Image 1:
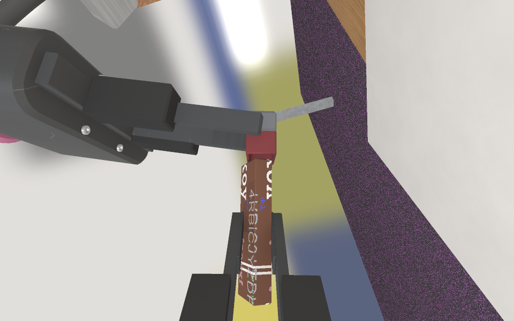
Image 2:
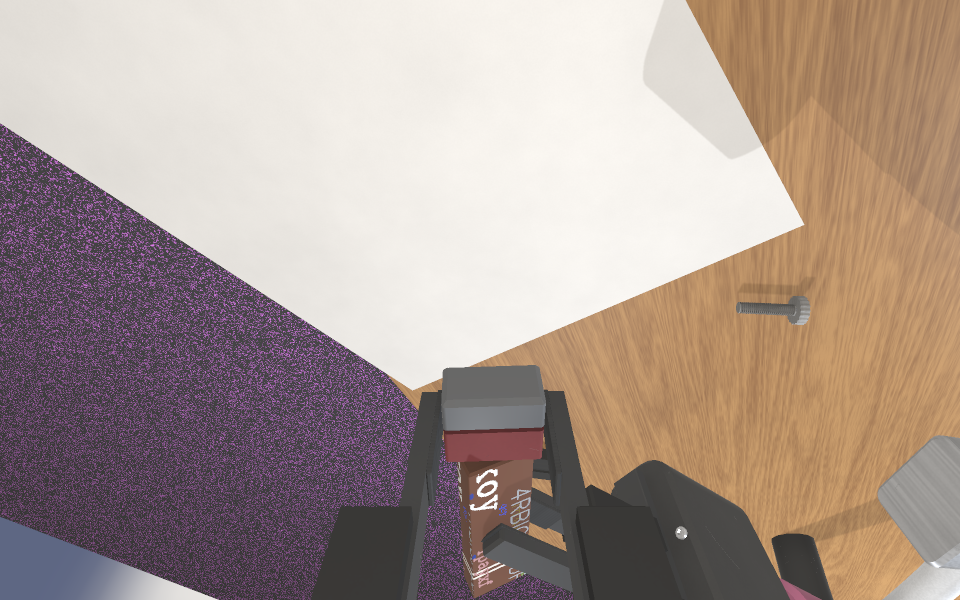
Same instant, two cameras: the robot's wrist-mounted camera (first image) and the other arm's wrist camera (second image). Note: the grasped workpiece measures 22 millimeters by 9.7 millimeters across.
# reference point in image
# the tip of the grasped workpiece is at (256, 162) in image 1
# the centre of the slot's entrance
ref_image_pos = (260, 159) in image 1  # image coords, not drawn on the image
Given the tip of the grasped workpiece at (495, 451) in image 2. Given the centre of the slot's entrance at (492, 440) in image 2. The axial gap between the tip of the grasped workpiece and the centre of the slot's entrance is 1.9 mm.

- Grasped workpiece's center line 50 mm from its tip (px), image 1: (254, 256)

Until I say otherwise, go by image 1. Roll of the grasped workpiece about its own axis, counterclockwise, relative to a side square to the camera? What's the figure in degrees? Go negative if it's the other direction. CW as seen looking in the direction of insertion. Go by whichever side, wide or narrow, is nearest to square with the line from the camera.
-22
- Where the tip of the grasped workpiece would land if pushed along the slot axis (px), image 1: (256, 159)
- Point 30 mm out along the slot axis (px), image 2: (492, 500)

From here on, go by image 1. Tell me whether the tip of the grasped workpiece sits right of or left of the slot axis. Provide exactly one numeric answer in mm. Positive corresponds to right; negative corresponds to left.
-2.7
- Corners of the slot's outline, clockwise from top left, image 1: (248, 153), (274, 154), (271, 164), (249, 164)

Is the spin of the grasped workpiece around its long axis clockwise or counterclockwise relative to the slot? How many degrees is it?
Clockwise, 23°
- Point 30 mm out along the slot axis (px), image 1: (260, 213)
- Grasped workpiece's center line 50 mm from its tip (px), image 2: (495, 544)

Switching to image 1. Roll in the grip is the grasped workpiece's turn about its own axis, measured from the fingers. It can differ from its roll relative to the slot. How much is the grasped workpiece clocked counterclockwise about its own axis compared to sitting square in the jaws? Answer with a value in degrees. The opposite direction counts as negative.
-23

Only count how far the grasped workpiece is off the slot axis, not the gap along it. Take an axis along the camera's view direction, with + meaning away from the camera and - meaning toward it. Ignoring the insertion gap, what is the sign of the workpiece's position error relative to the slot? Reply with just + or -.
-

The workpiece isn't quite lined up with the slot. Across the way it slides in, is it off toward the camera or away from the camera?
toward
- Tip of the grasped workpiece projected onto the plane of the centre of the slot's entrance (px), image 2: (495, 447)
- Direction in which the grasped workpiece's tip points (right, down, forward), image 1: [0.02, -0.97, 0.23]
